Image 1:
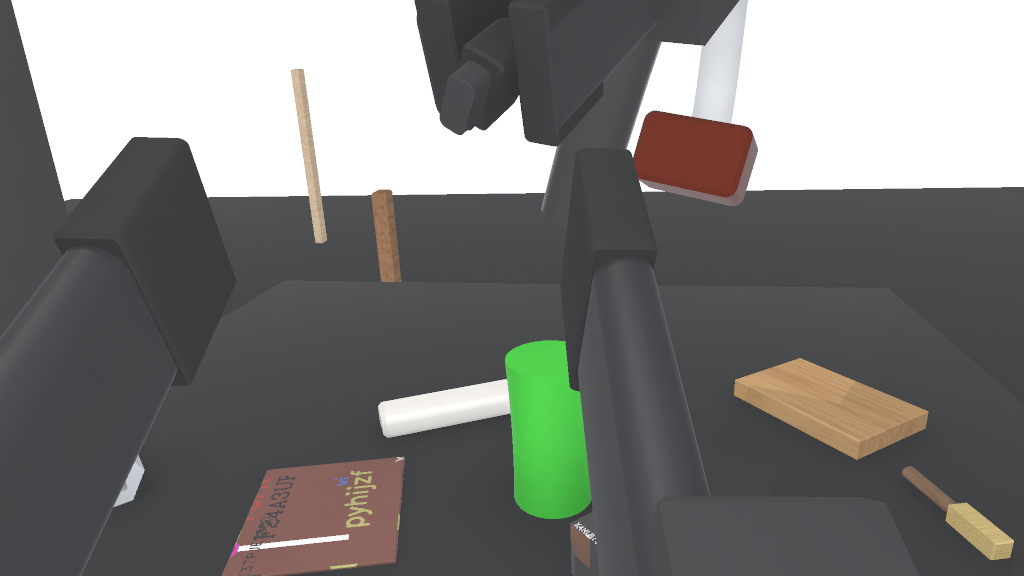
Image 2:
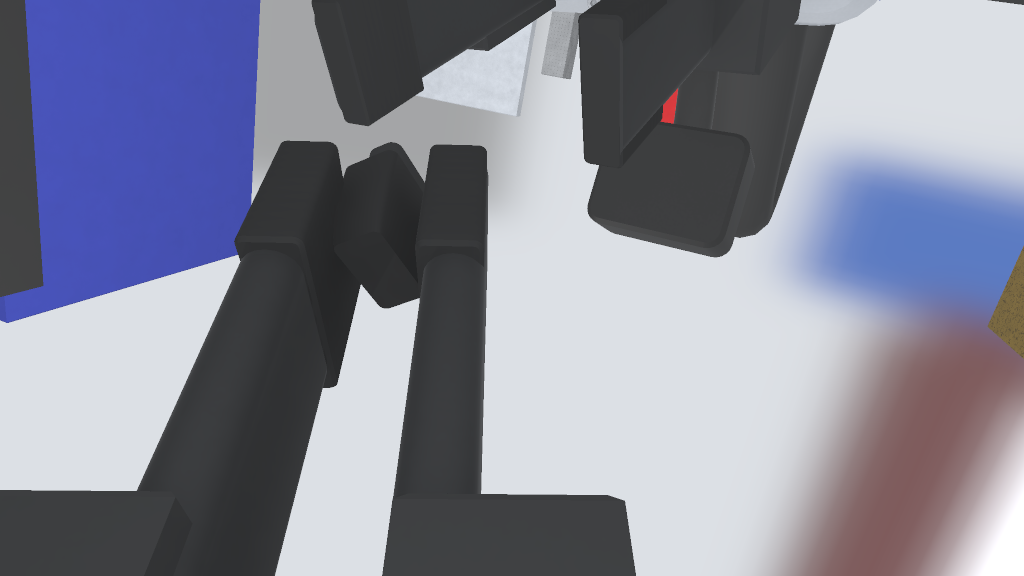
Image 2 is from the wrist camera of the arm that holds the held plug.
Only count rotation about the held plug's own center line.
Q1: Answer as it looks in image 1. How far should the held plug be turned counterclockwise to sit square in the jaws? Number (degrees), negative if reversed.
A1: +26

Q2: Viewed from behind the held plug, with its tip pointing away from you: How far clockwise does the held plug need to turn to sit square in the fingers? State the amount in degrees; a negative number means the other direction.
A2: +26

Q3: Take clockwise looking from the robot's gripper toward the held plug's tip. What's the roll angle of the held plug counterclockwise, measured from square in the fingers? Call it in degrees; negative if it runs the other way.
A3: +26

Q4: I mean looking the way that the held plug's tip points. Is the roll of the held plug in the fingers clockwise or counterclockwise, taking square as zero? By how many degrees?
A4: counterclockwise, 26°
